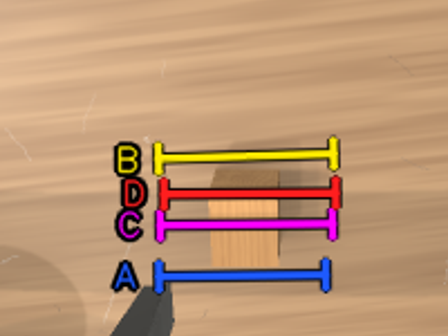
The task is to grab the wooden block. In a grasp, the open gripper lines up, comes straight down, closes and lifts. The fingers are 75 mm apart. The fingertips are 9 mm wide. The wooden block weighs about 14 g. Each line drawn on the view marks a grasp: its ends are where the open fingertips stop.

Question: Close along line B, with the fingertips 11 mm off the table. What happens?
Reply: The fingers miss it, and close on air.
